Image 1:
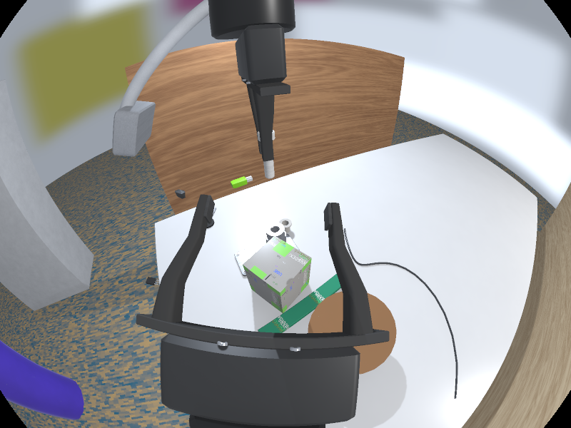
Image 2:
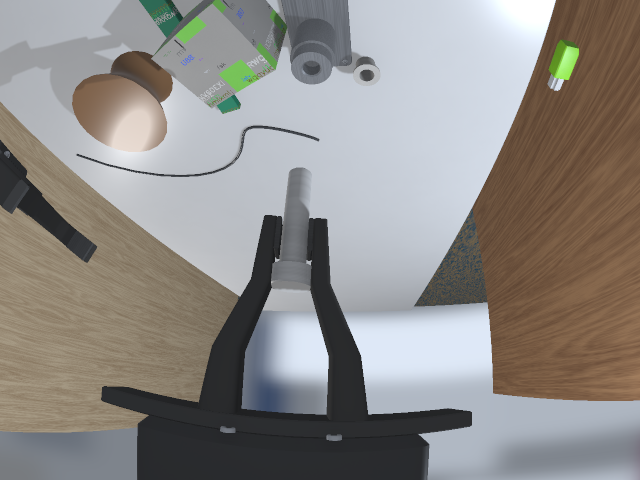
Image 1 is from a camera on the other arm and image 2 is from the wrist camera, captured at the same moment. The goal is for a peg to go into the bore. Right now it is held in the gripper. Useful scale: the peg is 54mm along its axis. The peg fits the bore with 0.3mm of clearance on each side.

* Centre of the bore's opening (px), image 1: (275, 229)
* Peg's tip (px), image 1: (269, 176)
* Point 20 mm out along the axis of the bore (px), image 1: (273, 218)
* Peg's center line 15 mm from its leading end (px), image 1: (268, 165)
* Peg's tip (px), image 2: (300, 173)
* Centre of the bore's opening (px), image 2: (311, 68)
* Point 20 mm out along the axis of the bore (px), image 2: (309, 86)
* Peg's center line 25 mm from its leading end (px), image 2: (296, 220)
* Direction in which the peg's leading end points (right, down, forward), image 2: [0.04, -0.91, 0.41]
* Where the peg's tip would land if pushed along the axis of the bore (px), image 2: (311, 68)
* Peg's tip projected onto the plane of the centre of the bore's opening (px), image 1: (275, 229)
